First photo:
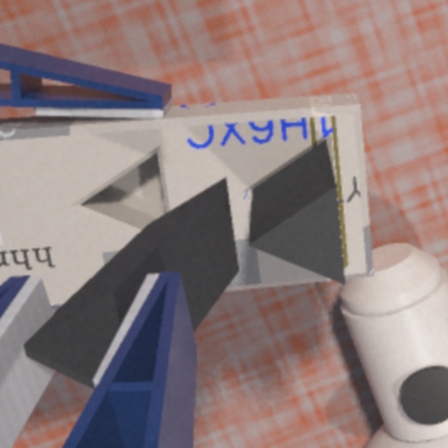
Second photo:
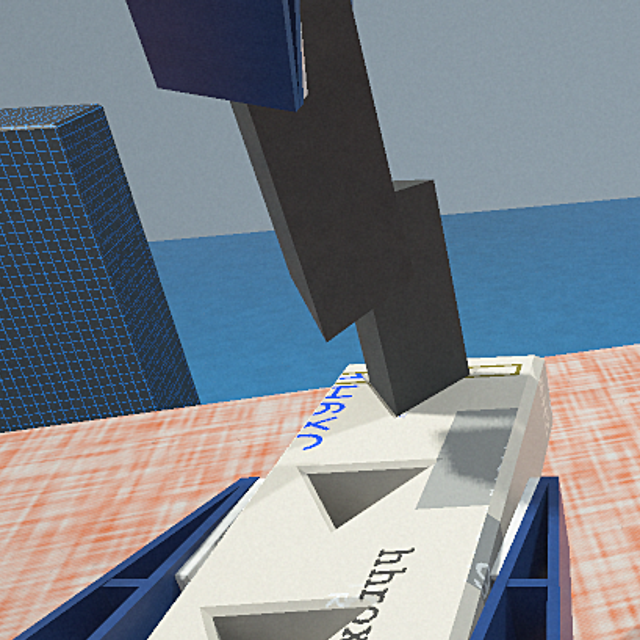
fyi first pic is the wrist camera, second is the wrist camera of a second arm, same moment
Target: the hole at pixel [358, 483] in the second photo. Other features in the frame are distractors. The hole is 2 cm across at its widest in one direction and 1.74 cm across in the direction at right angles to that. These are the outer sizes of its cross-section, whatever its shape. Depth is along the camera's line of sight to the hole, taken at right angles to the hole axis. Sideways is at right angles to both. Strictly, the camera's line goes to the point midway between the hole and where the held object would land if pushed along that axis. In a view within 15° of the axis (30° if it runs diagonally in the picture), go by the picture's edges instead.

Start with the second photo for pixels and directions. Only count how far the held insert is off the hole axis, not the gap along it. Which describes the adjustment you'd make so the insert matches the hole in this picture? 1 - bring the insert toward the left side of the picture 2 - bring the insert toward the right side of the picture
1
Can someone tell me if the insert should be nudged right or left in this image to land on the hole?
It should be nudged left.
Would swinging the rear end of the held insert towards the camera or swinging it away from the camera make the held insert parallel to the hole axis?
Away
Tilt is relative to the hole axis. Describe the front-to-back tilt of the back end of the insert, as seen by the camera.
Leaning toward the camera
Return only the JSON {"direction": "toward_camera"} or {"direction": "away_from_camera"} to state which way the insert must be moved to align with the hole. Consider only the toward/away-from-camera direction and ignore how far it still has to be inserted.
{"direction": "toward_camera"}
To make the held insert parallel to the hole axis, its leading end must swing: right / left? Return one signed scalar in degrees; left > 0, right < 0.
3
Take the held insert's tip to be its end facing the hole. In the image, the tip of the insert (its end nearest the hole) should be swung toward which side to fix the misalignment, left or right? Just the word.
left
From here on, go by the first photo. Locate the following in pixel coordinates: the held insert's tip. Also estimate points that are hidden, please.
[204, 224]
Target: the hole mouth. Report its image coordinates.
[135, 201]
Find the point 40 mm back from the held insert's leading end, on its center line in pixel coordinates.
[116, 320]
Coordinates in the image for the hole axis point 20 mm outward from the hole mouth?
[122, 229]
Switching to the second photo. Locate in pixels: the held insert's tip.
[344, 297]
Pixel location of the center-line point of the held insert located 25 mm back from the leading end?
[299, 149]
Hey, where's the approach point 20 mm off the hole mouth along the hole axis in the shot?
[326, 366]
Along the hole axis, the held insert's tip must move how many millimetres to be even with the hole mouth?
24.8 mm
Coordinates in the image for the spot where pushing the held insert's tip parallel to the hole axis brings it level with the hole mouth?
[379, 435]
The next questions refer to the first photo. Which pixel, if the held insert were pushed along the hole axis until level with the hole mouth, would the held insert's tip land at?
[212, 190]
